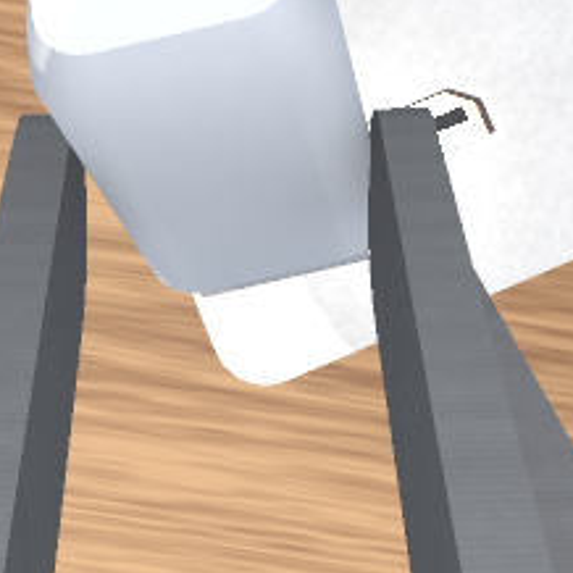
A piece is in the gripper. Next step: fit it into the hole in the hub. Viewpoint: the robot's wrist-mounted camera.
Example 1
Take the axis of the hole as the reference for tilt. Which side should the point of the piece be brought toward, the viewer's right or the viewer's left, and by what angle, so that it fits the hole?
The viewer's left, 6°
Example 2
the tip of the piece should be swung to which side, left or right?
left
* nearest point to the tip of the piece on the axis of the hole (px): [409, 134]
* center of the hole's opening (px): [407, 136]
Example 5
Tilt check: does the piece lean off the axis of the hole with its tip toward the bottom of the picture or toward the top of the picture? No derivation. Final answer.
down
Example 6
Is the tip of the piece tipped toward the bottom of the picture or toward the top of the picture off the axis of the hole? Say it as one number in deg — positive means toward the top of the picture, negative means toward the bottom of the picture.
-22
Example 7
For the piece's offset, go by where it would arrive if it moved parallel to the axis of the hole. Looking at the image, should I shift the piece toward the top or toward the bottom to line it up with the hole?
Shift it toward the top of the image.
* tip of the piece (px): [281, 254]
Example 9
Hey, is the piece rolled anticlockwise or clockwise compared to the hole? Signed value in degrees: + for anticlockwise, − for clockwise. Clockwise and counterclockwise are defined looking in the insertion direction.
-10
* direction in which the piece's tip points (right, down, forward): [0.14, 0.47, 0.87]
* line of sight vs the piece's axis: 21 degrees
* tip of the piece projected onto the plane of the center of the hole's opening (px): [286, 249]
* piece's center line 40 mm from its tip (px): [187, 39]
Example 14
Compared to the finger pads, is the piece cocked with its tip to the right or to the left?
right
